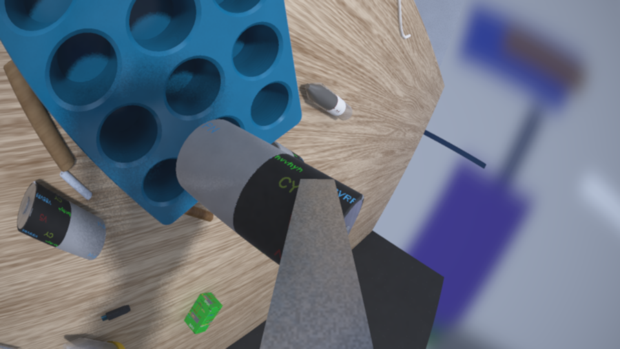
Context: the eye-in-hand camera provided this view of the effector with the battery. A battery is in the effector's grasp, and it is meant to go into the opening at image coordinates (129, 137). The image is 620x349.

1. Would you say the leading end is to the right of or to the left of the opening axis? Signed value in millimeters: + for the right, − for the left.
26.1
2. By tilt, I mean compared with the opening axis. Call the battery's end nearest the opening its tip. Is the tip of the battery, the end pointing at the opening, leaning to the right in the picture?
No
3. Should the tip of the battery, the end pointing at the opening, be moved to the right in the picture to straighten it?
Yes
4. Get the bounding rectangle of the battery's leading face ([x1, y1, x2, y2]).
[175, 119, 237, 192]
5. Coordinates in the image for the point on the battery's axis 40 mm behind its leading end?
(284, 208)
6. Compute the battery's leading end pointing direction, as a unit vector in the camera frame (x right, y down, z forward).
[-0.82, -0.46, 0.35]
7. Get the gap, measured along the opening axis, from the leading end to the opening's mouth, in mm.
47.1 mm
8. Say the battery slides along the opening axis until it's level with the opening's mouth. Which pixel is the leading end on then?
(171, 112)
